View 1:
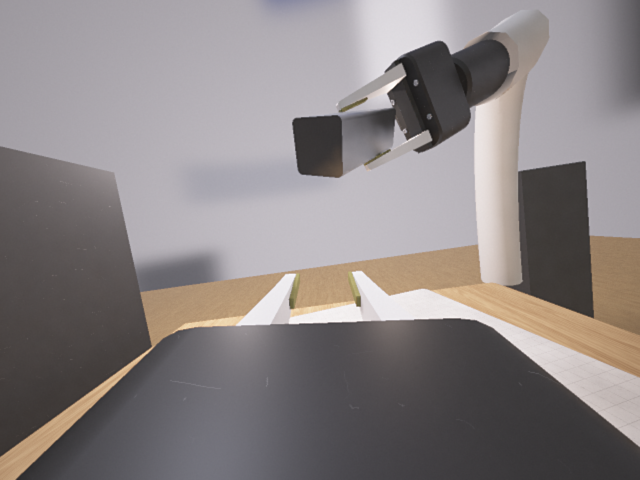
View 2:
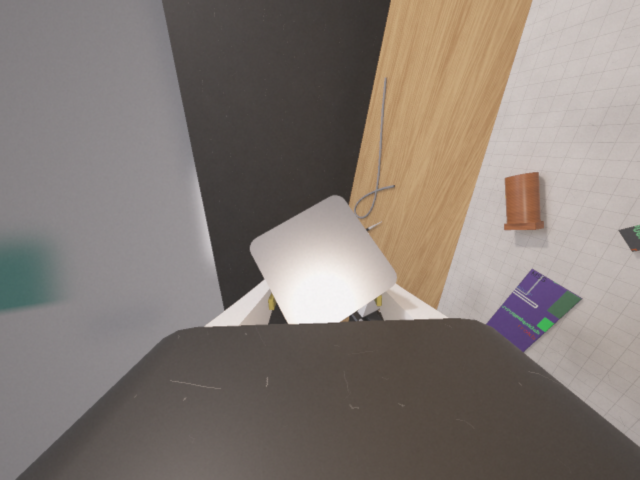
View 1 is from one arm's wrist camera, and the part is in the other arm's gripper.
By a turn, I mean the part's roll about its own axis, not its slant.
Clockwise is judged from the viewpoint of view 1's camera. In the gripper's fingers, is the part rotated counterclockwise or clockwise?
Clockwise

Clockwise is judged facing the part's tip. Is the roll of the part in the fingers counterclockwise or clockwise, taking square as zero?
Clockwise

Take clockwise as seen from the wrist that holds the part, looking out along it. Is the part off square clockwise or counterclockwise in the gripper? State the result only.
Counterclockwise

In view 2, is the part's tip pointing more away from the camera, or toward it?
Away
